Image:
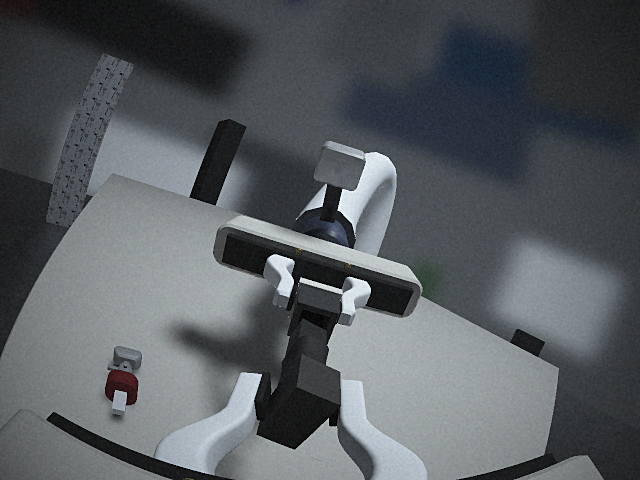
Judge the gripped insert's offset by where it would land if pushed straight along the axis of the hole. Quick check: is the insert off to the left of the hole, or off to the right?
It's off to the left.
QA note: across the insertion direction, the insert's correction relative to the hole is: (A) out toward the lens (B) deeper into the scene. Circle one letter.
B
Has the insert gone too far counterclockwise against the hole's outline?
No
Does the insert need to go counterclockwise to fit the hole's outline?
Yes
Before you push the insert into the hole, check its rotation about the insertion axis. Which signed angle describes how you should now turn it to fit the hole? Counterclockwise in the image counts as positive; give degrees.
+13°
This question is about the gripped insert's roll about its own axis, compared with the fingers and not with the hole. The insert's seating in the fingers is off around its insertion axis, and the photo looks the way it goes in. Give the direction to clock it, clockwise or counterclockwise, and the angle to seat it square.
counterclockwise, 28°
